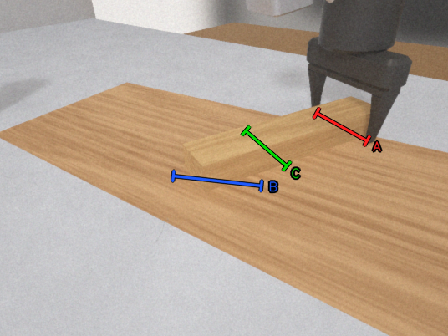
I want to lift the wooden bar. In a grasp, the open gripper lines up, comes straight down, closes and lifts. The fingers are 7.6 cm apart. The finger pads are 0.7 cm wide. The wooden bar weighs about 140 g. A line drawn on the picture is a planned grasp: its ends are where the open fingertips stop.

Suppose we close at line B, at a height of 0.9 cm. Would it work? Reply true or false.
false
